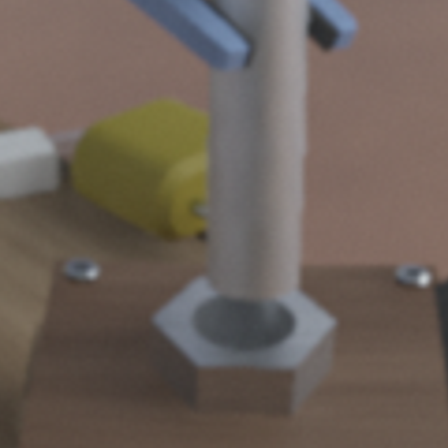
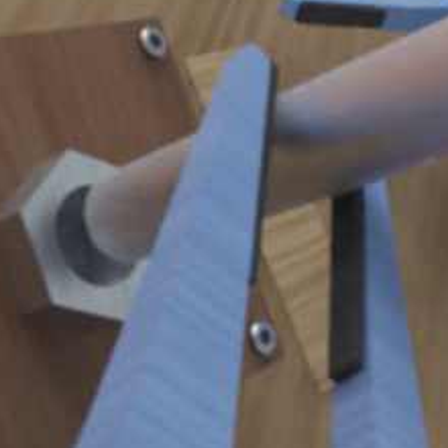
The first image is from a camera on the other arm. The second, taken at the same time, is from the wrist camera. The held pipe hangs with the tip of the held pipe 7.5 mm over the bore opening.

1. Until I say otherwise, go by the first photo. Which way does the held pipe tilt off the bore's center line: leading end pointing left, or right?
Right

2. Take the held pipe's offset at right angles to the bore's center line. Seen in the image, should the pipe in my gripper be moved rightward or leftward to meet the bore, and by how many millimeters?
Leftward, 1.1 mm

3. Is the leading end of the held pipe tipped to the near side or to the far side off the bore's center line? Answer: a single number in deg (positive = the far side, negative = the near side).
-7

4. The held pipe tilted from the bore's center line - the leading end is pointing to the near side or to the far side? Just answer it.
Near side
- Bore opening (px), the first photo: (243, 320)
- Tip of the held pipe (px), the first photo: (252, 280)
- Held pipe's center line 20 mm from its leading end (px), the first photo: (255, 161)
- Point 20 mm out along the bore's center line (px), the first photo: (249, 212)
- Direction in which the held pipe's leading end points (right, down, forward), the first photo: [0.00, 0.97, 0.23]
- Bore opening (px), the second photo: (99, 235)
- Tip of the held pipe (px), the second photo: (125, 216)
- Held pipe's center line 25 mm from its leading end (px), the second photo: (221, 178)
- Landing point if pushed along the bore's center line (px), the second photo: (96, 229)
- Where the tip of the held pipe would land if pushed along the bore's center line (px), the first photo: (250, 320)

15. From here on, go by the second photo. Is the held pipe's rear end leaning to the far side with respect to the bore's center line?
No

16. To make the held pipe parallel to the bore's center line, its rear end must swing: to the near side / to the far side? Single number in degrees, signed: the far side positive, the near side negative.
8

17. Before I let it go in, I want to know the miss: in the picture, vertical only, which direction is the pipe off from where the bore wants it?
Up

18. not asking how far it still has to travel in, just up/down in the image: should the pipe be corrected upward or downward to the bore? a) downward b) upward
a

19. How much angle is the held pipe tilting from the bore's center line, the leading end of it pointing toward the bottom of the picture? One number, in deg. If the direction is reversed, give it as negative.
-1
